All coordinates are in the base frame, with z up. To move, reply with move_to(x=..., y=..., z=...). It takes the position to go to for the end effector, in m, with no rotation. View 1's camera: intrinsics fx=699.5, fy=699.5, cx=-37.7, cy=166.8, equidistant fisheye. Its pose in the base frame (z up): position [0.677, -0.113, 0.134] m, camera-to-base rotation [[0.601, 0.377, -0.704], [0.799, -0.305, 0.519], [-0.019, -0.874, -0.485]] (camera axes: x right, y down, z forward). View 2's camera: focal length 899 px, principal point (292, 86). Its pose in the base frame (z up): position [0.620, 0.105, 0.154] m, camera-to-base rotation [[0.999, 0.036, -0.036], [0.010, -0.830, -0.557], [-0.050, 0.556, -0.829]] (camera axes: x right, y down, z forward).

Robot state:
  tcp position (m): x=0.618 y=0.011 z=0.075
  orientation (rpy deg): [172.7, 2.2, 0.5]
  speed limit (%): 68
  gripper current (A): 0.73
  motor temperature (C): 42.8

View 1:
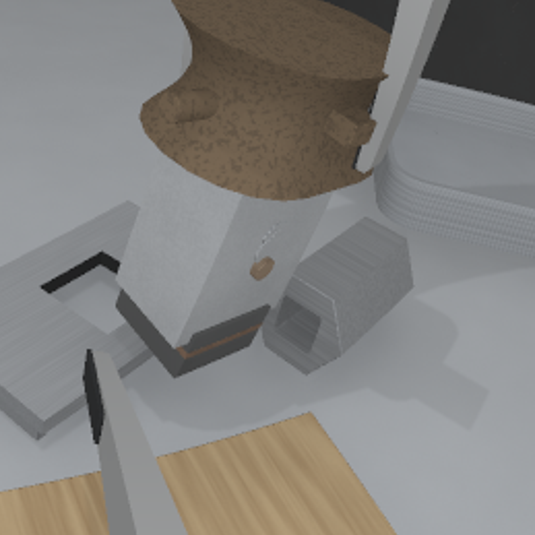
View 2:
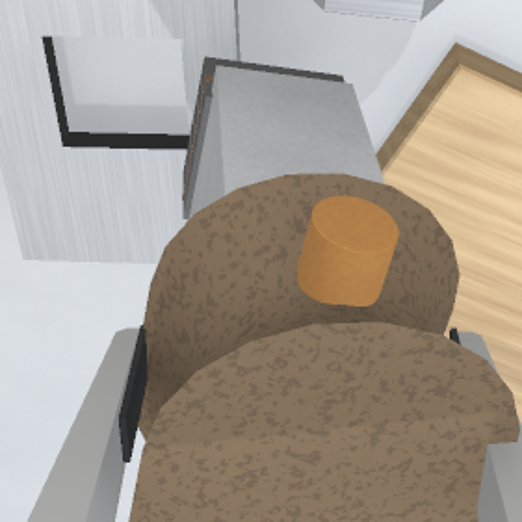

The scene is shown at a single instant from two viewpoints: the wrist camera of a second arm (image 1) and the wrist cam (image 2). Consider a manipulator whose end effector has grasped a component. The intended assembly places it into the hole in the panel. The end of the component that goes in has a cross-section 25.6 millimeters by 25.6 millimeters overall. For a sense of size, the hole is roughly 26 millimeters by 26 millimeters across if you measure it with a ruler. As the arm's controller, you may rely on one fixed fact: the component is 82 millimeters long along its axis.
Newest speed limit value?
68%
